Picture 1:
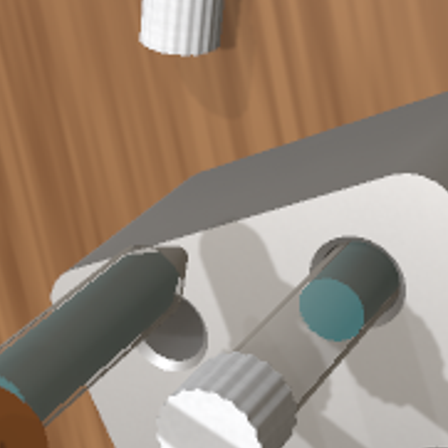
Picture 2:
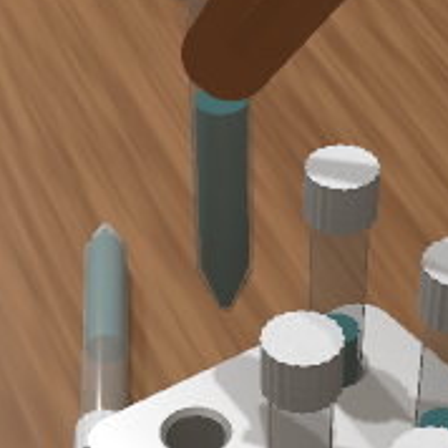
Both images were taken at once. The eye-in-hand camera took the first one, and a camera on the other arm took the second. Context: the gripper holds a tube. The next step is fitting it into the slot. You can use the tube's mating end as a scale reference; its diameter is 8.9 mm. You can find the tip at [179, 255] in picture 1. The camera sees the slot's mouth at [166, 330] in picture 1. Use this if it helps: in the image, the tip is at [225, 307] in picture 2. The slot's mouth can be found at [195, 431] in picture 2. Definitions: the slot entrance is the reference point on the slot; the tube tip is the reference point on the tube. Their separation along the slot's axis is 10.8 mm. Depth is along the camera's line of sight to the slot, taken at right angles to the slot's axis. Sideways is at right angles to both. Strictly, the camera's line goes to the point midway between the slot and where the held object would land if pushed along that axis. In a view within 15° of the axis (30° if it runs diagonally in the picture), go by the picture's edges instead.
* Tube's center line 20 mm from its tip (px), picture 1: [92, 327]
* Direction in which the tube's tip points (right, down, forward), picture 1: [0.56, -0.35, 0.75]
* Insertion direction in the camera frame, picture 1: [0.56, -0.35, 0.75]
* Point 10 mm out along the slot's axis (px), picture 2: [193, 385]
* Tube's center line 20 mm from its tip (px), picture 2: [223, 205]
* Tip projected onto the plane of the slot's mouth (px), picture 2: [226, 357]
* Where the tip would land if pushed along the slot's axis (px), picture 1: [220, 221]
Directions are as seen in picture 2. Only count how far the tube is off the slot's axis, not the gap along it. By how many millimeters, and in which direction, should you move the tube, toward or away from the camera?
17 mm toward the camera
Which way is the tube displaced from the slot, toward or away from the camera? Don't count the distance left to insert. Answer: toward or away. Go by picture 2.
away
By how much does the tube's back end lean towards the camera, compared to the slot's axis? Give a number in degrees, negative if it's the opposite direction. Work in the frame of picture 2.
0.0
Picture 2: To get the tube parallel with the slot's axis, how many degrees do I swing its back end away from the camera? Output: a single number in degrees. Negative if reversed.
0.0
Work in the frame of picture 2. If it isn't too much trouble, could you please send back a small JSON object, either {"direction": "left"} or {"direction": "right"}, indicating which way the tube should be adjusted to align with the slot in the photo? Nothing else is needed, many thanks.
{"direction": "left"}
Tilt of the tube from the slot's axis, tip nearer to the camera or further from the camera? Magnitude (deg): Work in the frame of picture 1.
Nearer, 0.1°
